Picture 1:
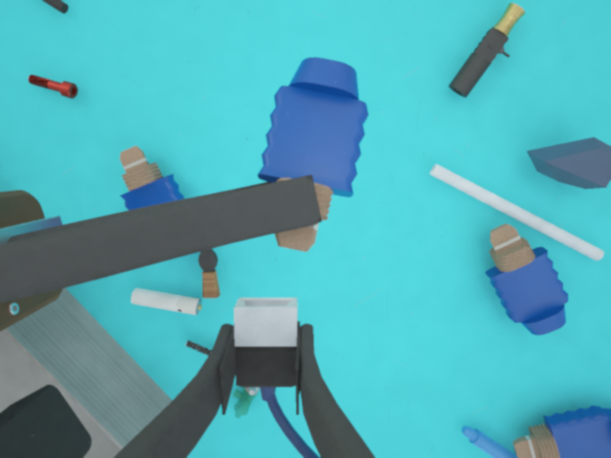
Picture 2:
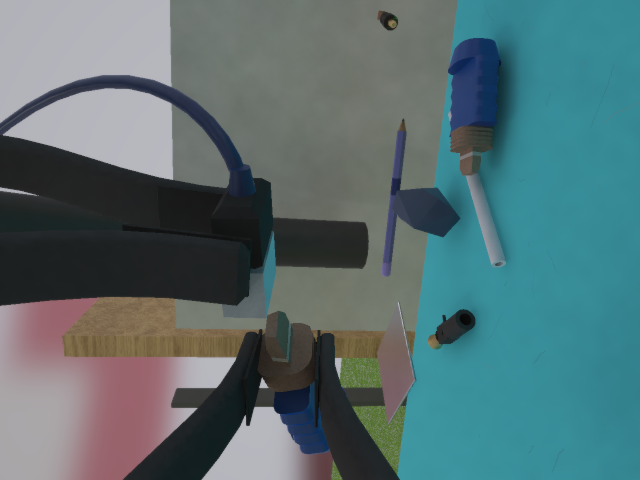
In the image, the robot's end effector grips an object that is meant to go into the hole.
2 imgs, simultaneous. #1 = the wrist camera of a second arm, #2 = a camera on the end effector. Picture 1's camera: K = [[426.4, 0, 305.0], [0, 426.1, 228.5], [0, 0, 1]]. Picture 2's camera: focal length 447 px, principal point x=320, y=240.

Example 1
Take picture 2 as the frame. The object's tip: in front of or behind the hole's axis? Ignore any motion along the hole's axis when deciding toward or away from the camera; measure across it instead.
Behind
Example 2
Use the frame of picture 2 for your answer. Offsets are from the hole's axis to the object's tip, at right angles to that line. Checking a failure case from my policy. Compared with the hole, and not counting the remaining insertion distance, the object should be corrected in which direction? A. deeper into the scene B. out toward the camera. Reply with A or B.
B
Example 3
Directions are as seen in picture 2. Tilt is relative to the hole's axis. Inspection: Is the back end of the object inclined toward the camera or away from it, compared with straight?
The back end is inclined 9° away from the camera.
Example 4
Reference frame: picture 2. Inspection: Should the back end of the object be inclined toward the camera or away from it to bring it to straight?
The back end should be inclined 9° toward the camera.
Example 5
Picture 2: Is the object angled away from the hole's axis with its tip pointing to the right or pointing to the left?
Left
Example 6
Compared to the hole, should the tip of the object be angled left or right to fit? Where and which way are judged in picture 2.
Right.
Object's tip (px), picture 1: x=292, y=249
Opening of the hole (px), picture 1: x=266, y=302
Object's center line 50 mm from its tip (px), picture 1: x=320, y=112
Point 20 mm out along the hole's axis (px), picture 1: x=265, y=245
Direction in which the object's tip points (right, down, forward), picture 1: [-0.19, 0.98, -0.09]
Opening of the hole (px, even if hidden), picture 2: x=251, y=294
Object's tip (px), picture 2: x=271, y=324
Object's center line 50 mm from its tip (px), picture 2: x=314, y=406
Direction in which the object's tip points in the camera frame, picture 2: [-0.26, -0.73, -0.63]
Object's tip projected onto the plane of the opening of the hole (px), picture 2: x=268, y=275
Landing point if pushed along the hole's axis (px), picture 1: x=292, y=299
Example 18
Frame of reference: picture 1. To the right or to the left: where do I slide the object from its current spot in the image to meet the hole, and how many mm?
To the left, 9 mm
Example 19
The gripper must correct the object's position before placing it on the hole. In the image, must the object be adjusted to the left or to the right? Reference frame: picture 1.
To the left
